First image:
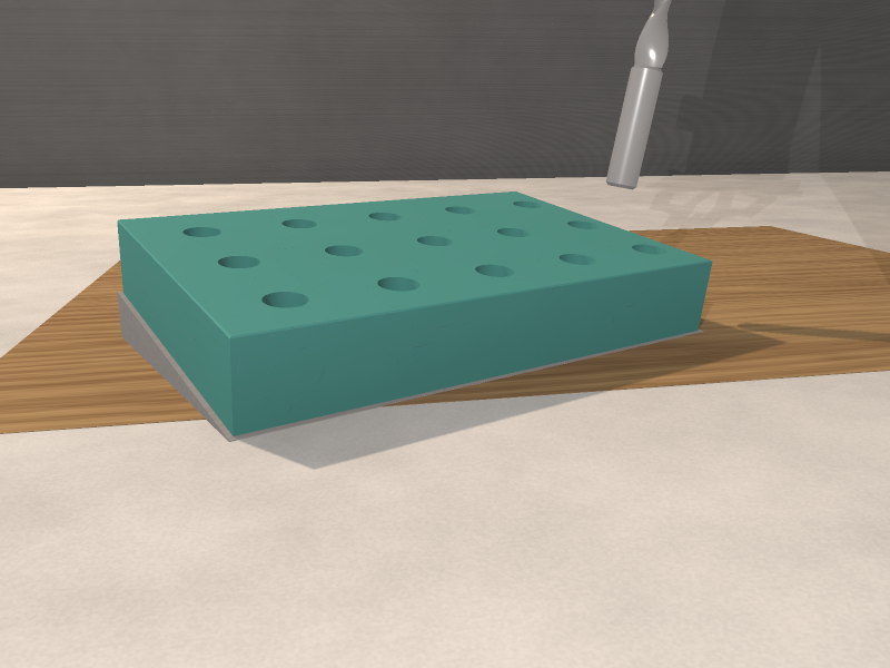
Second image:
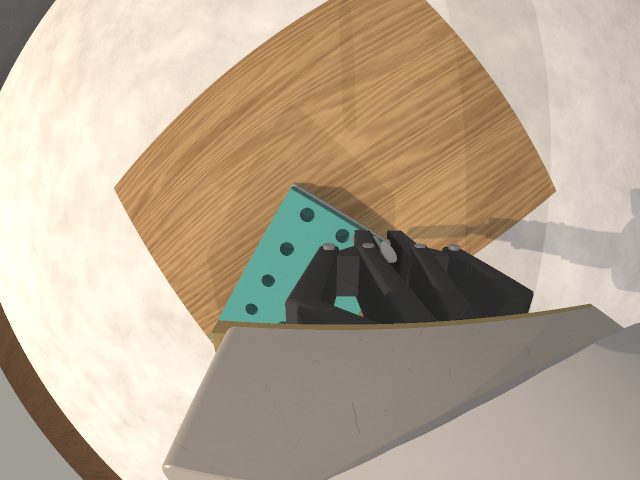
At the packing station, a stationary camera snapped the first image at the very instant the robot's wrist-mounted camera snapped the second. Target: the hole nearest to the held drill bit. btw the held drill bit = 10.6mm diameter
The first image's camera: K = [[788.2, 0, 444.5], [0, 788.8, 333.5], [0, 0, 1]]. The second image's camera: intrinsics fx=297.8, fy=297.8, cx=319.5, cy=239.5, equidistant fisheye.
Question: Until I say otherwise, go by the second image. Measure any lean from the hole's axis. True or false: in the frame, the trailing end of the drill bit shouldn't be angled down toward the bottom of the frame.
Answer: False
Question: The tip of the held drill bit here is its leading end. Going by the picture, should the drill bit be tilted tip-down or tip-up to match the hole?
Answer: tip-up
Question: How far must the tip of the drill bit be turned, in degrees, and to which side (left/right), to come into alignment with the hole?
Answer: 2 degrees, right
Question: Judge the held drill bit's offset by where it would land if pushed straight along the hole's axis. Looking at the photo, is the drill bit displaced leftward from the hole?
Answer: No
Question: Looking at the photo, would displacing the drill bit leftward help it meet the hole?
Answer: Yes
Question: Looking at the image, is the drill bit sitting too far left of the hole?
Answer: No
